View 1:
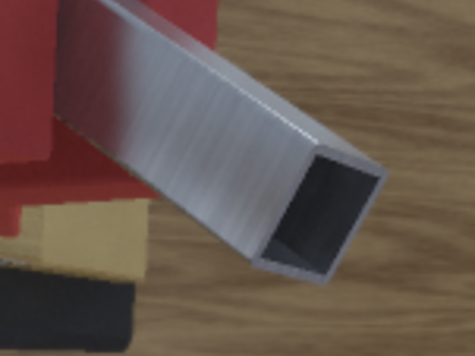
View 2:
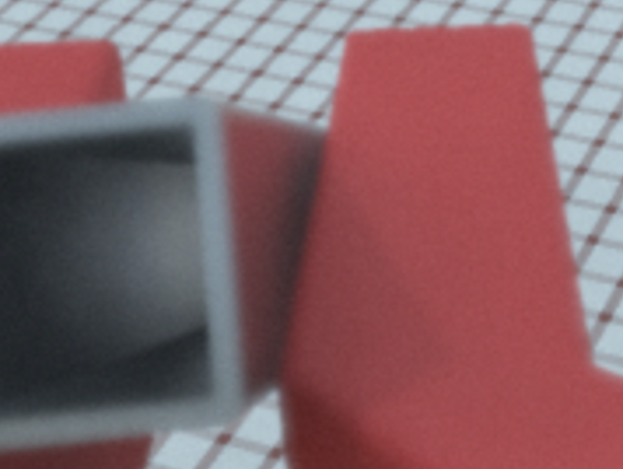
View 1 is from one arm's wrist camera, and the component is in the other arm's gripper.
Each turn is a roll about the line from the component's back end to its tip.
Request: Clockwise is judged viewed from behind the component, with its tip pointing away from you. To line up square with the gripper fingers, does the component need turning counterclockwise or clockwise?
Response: Clockwise
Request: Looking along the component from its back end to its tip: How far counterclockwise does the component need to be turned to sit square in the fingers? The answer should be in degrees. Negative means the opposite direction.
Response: -3.5
